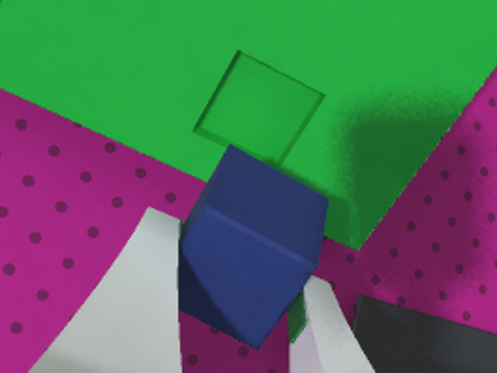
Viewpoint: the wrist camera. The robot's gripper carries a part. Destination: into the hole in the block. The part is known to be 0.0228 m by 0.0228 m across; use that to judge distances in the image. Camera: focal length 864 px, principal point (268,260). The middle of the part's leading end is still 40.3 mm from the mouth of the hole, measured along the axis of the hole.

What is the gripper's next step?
Swing the part's back end 9 degrees to the right and 4 degrees away from the viewer, pivoting on its leading end. Shift the part 2 mm to the right and 2 mm toward the viewer. Then slide it straight in.

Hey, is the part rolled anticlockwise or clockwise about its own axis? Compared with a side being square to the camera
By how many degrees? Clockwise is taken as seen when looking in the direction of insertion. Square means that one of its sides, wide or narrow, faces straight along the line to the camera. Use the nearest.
Clockwise, 13 degrees
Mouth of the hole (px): (258,113)
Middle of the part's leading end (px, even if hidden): (253,211)
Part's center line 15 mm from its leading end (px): (242,249)
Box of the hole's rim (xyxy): [191, 49, 326, 172]
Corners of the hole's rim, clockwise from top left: (237,49), (326,95), (276,172), (191,131)
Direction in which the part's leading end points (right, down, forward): [0.13, -0.53, 0.84]
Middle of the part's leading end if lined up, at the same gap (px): (261,201)
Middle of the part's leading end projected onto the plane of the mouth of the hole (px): (251,122)
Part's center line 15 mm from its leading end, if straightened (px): (254,253)
